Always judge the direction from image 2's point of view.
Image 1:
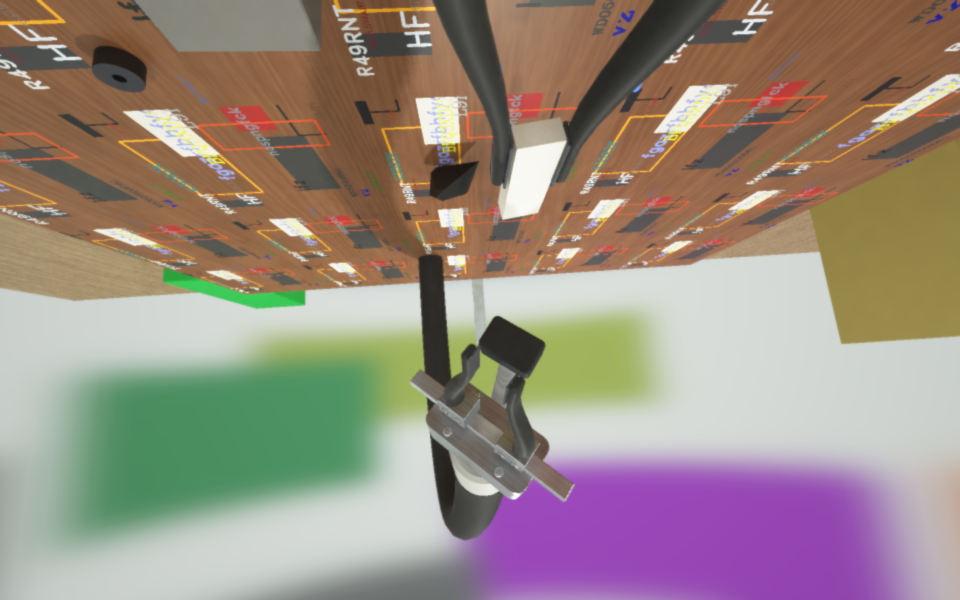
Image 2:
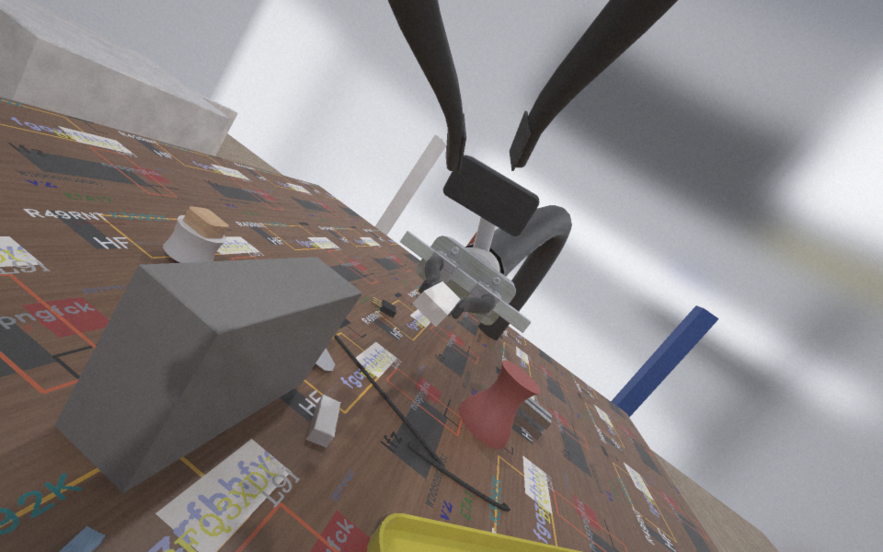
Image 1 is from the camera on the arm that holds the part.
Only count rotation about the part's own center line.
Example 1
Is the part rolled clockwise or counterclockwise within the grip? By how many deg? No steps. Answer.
clockwise, 8°
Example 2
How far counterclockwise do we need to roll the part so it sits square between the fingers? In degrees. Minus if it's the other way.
8
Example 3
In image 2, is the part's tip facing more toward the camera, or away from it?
toward
